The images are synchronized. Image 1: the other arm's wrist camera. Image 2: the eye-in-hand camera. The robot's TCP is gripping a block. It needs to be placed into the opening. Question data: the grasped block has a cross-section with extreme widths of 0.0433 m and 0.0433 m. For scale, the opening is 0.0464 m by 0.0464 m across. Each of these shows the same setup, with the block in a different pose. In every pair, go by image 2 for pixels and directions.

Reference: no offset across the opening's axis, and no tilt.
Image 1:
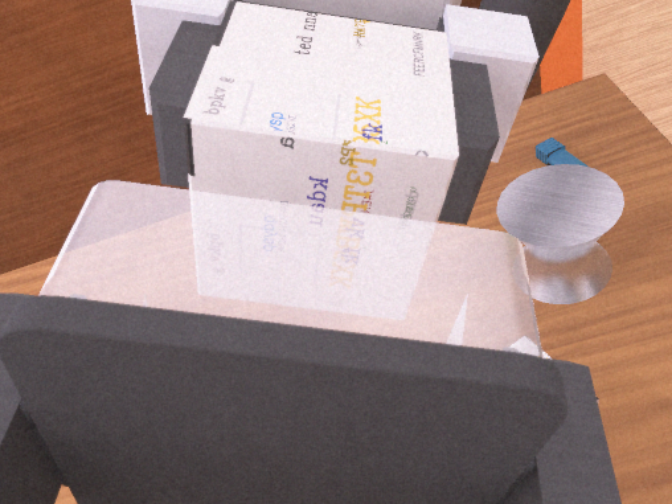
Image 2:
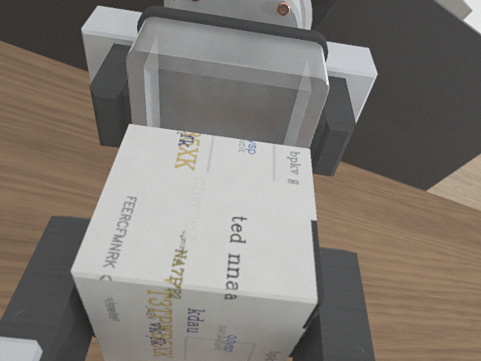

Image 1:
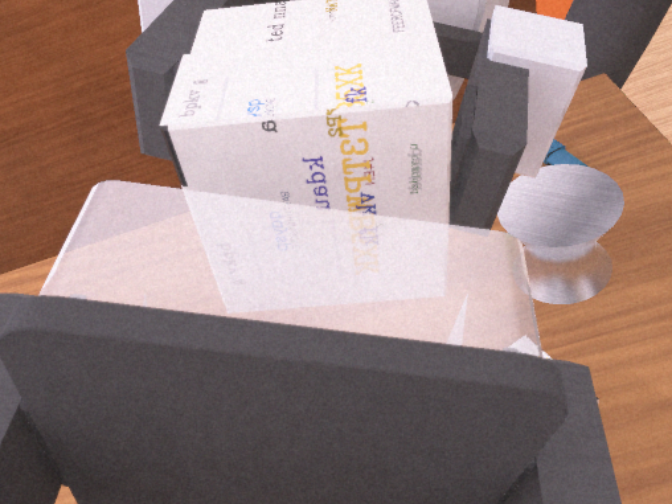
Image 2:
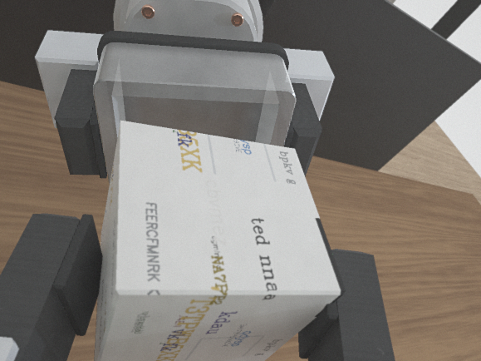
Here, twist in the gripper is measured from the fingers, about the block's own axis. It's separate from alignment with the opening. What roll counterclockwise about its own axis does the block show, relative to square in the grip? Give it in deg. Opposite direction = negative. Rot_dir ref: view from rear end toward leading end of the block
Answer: -13

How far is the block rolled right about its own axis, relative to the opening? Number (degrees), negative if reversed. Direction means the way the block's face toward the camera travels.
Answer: 13

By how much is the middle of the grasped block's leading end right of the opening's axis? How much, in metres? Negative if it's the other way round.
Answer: -0.0013

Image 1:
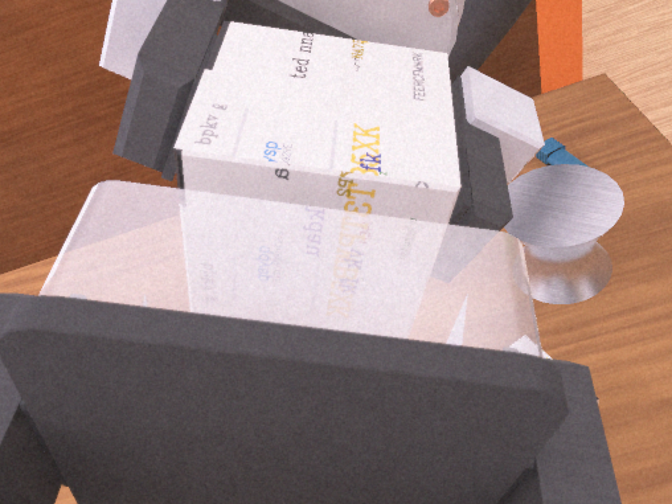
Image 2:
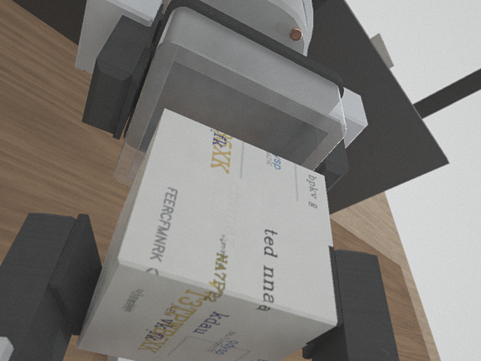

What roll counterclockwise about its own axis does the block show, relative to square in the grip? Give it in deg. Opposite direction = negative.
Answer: -19

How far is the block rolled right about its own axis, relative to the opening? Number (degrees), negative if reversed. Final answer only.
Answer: 0

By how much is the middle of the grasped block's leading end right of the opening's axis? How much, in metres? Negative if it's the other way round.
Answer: -0.0003

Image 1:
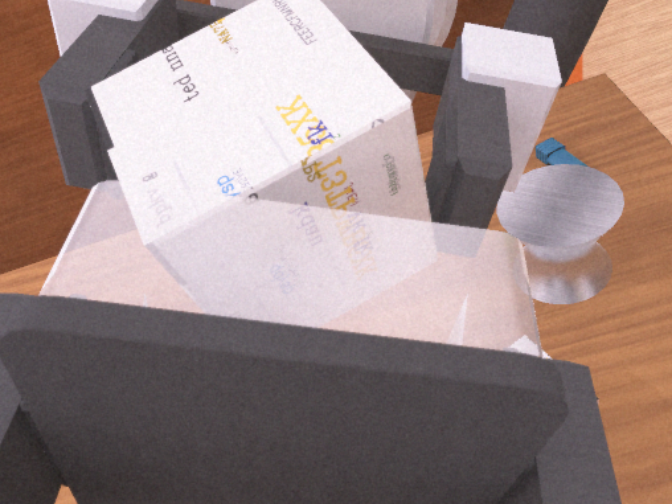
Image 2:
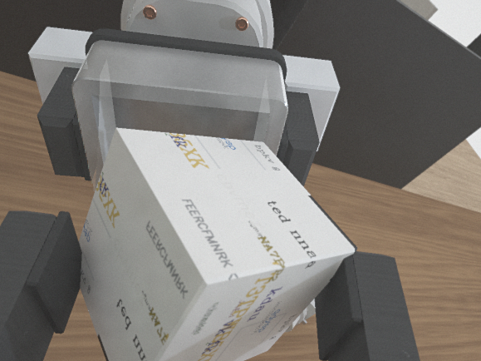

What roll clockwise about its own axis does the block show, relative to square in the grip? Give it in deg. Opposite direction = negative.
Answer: 22

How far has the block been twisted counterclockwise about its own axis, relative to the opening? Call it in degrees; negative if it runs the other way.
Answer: -22

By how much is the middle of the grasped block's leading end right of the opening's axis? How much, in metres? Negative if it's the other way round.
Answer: -0.0022
